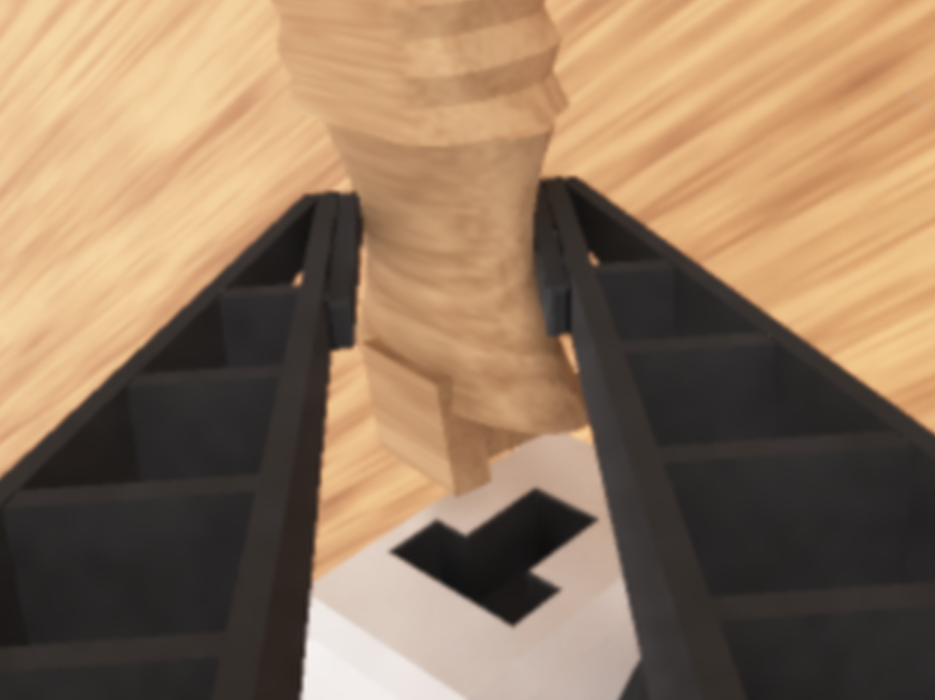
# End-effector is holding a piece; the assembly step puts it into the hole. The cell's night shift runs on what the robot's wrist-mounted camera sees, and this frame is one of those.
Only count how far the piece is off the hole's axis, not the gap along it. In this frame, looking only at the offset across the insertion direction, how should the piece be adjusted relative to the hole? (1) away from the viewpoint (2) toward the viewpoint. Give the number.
2

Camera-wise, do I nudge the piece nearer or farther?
nearer

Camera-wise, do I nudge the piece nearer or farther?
nearer

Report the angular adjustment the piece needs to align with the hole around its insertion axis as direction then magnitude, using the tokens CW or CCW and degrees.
CCW 11

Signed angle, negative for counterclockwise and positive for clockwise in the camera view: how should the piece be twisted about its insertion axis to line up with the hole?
-11°

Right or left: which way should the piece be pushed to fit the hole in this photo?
It should be pushed to the right.

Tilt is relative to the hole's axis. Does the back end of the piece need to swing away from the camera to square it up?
No

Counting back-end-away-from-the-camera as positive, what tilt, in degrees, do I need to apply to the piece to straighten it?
-7 degrees

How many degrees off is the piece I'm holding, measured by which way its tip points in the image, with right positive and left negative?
4°

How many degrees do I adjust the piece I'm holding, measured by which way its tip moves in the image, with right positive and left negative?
-4°
